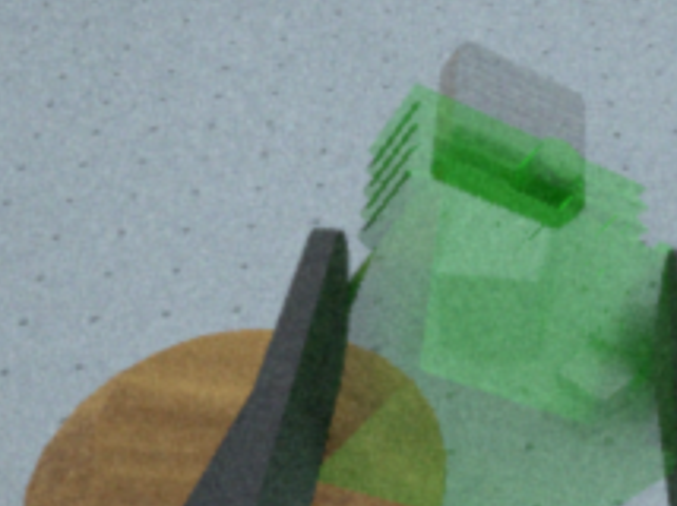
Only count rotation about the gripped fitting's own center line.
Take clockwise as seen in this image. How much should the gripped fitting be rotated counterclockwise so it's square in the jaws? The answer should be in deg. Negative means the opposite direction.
28
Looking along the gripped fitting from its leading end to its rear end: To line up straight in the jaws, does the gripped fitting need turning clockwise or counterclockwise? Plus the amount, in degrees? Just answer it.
Clockwise, 28°
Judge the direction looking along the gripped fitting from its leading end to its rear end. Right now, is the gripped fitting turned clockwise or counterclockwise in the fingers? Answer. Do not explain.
Counterclockwise
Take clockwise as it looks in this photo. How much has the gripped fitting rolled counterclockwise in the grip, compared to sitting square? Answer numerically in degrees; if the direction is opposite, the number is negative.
-28
